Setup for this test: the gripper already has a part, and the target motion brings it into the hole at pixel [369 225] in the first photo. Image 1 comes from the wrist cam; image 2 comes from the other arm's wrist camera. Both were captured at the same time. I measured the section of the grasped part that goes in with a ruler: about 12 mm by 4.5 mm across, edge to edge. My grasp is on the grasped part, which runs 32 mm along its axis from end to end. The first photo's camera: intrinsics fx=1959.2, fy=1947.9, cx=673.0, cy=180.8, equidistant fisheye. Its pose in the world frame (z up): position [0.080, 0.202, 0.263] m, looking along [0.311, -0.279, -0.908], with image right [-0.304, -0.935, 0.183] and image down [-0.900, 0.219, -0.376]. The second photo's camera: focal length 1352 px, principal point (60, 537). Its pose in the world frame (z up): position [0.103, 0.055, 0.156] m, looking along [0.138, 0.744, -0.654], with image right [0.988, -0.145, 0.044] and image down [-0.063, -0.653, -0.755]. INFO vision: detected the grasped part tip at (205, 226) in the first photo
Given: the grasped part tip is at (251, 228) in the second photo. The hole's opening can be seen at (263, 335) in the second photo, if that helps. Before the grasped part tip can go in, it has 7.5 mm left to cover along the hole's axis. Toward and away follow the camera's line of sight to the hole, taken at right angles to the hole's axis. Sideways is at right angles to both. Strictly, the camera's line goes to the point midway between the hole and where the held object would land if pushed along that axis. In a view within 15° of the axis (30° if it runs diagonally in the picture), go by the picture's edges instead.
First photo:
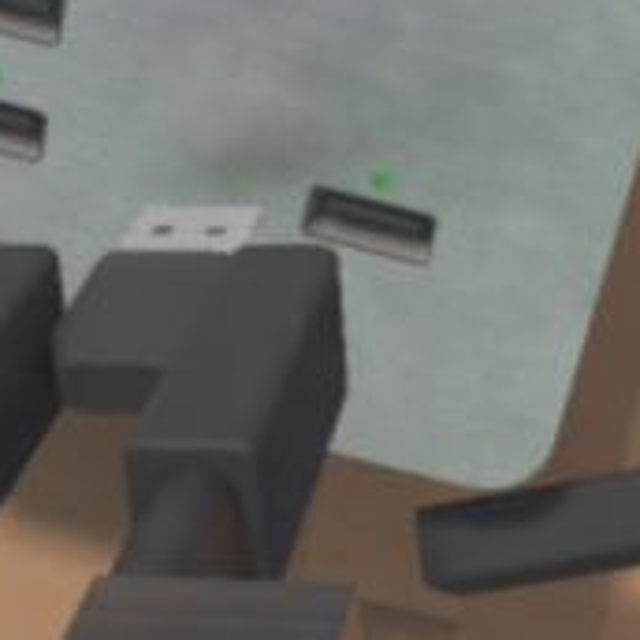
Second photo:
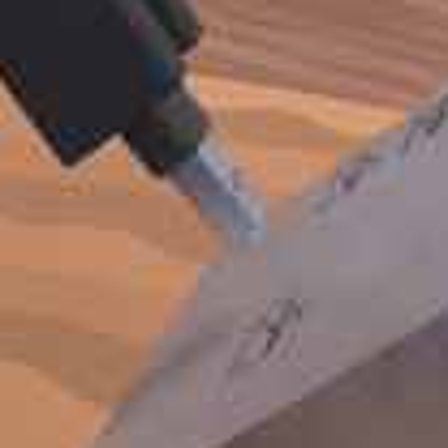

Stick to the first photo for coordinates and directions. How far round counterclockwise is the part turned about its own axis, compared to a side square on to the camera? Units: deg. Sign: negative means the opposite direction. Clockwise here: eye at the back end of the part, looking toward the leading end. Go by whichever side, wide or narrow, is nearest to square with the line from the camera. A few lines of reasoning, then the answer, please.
Across its leading end, its midline runs from (147, 225) to (264, 226)
Square to the camera, that would run from (152, 196) to (258, 255)
So it's rolled about 31° counterclockwise
Final answer: 31
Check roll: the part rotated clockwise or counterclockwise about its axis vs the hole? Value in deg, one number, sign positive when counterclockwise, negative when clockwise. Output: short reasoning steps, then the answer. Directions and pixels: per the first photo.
Across its leading end, its midline runs from (147, 225) to (264, 226)
Matched to the hole, that would run from (148, 210) to (263, 241)
So it's rolled about 16° counterclockwise
Final answer: 16
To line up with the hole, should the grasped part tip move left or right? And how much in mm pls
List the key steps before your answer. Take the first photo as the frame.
Leading end at (205, 226), hole at (369, 225)
Gap along the axis ≈ 7.5 mm
Pushed straight in, it lands at (223, 194)
Its miss has a component of 145.6 px left
Scale that way ≈ 9.79 px/mm
Offset = 145.6 / 9.79 = 14.9 mm
Final answer: Right, 14.9 mm
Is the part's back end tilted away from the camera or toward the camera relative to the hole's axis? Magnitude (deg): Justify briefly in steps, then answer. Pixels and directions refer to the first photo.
If it were straight, the part would be seen about 30° from end-on
It's seen about 30° from end-on
Its back end leans 30 - 30 = 0°
Final answer: 0 degrees
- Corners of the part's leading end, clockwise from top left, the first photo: (145, 204), (262, 206), (266, 247), (150, 245)
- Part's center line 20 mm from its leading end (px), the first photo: (153, 323)
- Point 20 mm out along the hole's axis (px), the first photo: (333, 319)
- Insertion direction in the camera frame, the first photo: [0.03, -0.42, 0.91]
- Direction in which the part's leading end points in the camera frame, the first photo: [0.03, -0.42, 0.91]
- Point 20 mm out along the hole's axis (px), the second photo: (145, 197)
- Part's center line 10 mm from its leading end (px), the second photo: (196, 163)
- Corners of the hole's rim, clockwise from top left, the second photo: (260, 319), (295, 296), (266, 352), (230, 375)
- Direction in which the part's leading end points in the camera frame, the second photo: [0.67, 0.70, 0.25]
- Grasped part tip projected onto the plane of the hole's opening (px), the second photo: (291, 276)
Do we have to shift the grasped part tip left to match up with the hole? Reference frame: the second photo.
Yes
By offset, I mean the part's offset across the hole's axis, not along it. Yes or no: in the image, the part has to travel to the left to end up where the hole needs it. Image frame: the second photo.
Yes
